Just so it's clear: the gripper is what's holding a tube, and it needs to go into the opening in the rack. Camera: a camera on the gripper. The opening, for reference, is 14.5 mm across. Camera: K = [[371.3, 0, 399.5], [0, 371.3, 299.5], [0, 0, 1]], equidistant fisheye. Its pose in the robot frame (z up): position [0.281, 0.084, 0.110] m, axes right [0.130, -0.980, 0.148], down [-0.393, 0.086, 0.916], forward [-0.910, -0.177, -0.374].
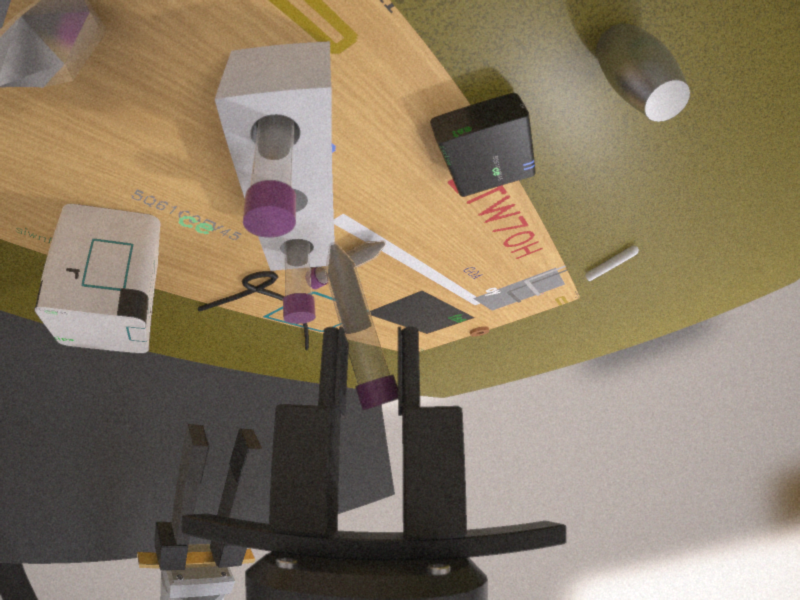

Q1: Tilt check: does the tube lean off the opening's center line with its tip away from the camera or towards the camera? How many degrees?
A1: towards, 5°

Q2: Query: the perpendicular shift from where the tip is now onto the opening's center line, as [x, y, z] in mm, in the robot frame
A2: [6.8, 15.2, 0.0]

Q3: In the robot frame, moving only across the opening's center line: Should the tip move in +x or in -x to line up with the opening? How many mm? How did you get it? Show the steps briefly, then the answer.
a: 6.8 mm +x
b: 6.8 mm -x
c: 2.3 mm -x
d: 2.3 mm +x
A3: Move right ≈ -15.6 mm, along [-0.06, -1.00, 0.00]
Move away from the camera ≈ -5.9 mm, along [-1.00, 0.06, 0.00]
x: -15.6 × -0.06 + -5.9 × -1.0 = 6.8 mm
Final answer: a

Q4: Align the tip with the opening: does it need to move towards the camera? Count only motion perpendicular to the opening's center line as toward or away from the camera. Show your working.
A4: Tip at (333, 243), opening at (287, 201)
Gap along the axis ≈ 14.9 mm
Pushed straight in, it lands at (330, 209)
Its miss has a component of 10.0 px away from the camera
Scale that way ≈ 1.7 px/mm
Offset = 10.0 / 1.7 = 5.9 mm
Final answer: yes

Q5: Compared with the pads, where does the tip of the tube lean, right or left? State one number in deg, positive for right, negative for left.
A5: -18

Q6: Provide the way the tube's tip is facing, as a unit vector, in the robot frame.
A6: [0.10, 0.18, -0.98]

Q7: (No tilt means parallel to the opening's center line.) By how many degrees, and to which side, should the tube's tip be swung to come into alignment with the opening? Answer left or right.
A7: 11 degrees, right

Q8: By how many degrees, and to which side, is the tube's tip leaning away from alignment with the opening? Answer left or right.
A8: 11 degrees, left

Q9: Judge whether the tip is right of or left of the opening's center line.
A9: right

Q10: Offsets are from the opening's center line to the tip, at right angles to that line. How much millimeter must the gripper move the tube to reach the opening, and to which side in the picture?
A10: 15.6 mm to the left
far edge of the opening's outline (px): (288, 213)
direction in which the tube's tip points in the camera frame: [-0.31, -0.92, 0.24]
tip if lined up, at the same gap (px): (287, 236)
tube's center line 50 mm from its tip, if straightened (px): (346, 388)
